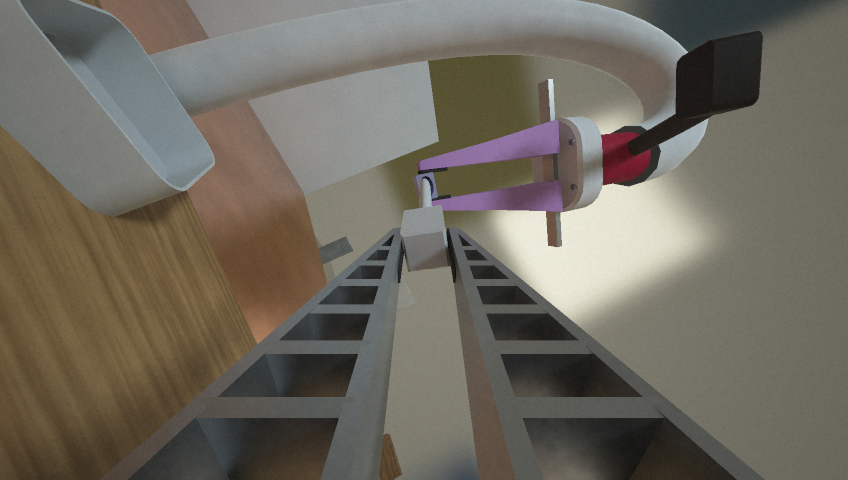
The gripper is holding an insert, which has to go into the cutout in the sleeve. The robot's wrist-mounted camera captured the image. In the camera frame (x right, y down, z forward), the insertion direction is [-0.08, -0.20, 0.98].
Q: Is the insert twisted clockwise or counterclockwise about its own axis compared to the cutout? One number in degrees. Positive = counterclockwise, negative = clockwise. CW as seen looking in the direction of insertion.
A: -3

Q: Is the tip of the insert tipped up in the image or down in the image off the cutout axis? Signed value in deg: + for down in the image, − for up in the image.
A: -15

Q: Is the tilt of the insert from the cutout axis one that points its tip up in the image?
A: yes

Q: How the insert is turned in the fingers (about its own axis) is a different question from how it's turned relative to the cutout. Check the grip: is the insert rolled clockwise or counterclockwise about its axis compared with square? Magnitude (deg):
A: counterclockwise, 9°

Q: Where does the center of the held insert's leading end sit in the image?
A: x=425, y=187

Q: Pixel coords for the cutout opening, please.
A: x=427, y=186

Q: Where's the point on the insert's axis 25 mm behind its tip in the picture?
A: x=425, y=200

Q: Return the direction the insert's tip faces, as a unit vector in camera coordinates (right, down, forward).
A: [0.00, -0.44, 0.90]

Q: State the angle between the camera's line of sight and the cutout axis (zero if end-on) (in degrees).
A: 6°

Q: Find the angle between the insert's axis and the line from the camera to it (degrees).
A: 16°

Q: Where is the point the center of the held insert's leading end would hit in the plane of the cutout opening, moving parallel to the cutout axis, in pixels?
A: x=424, y=187
